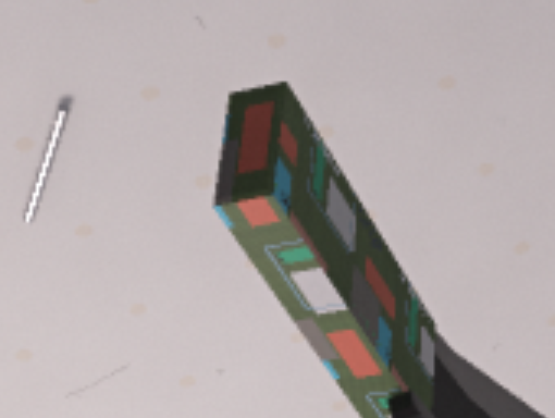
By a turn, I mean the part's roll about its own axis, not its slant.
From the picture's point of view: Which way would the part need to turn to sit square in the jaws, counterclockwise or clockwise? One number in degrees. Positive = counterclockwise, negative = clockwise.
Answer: 16.7

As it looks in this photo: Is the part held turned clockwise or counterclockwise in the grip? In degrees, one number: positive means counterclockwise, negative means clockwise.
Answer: -16.7
